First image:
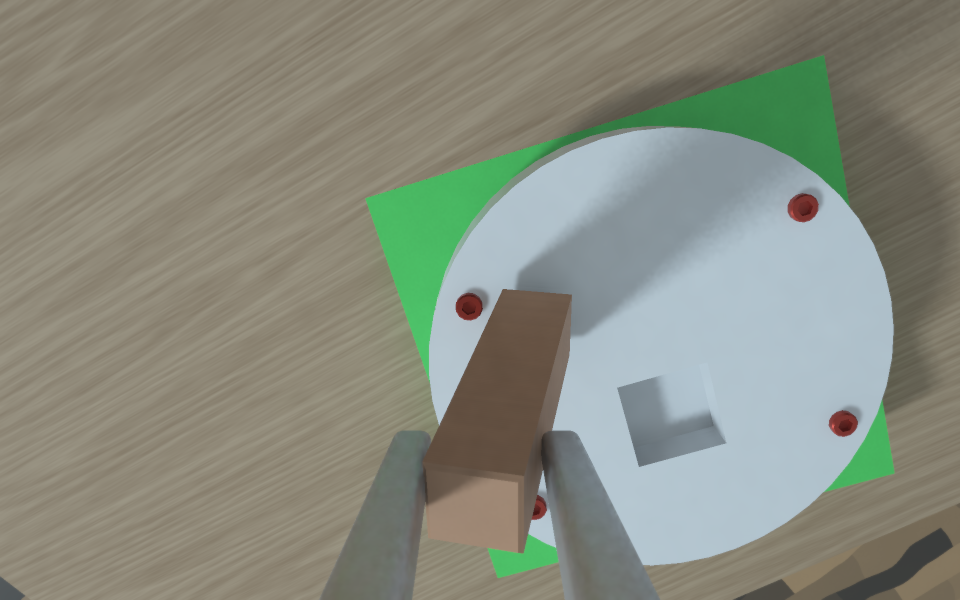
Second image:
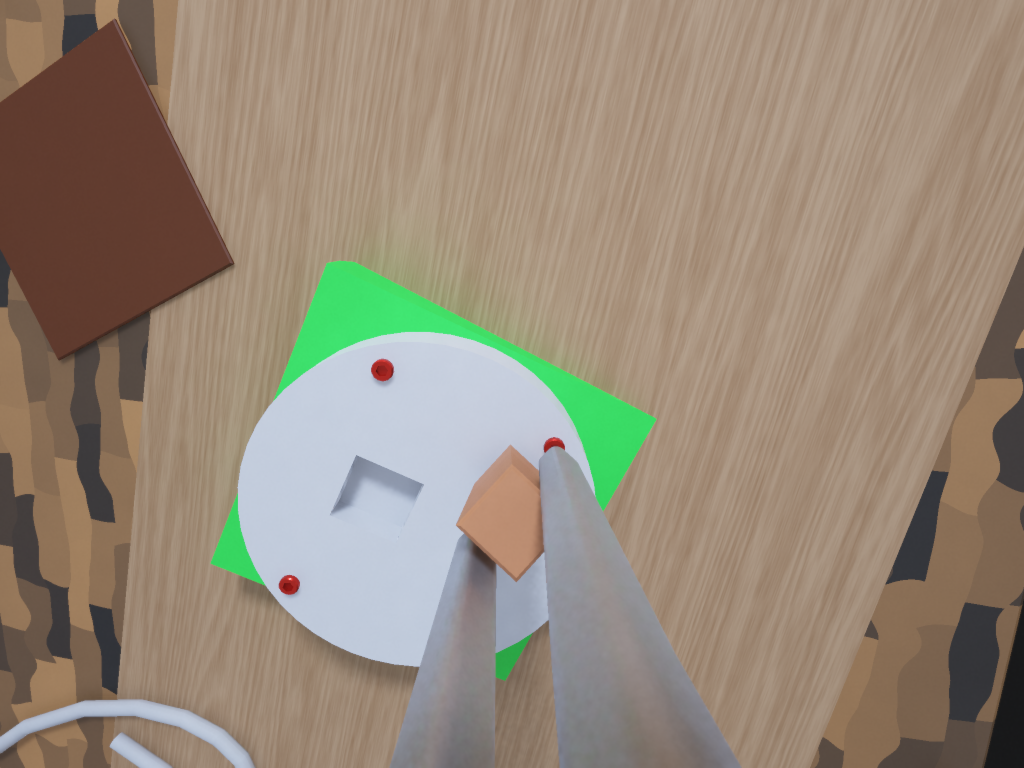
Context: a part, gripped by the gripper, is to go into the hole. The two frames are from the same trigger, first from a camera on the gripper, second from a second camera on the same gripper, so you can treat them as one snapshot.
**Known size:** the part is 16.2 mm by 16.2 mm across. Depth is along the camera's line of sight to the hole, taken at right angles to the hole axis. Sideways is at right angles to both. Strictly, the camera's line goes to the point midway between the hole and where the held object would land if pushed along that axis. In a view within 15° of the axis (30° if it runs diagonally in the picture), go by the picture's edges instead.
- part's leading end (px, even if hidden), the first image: [537, 320]
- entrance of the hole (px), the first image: [672, 415]
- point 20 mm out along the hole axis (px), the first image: [695, 453]
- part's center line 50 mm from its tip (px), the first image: [492, 454]
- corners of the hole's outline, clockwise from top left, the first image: [617, 387], [707, 362], [726, 443], [638, 467]
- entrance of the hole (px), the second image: [376, 500]
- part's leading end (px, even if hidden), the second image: [511, 481]
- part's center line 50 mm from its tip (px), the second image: [513, 510]
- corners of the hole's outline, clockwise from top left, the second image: [356, 454], [424, 484], [396, 543], [329, 515]
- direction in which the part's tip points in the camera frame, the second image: [-0.01, 0.05, 1.00]
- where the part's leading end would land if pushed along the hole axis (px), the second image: [511, 476]
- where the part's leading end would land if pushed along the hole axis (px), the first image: [536, 316]
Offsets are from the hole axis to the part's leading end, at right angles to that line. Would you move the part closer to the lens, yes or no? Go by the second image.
No
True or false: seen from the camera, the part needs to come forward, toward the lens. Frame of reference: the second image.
False
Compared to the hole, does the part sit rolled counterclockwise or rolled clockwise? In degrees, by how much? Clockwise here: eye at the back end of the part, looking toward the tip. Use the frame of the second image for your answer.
clockwise, 17.1 deg
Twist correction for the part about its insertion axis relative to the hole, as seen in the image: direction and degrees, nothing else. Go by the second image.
counterclockwise 17.1°
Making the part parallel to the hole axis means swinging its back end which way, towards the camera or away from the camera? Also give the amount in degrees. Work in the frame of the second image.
away, 17.3 deg
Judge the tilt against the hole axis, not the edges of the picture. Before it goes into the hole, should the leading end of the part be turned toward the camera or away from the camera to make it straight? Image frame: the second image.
toward
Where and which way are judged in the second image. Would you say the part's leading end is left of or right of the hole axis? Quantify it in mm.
right, 39 mm
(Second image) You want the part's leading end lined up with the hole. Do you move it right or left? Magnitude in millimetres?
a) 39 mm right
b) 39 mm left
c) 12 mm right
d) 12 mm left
b
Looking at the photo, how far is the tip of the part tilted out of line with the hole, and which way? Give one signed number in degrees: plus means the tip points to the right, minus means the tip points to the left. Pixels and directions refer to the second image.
4.2°
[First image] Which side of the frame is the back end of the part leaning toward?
Left
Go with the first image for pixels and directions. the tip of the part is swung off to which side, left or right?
right
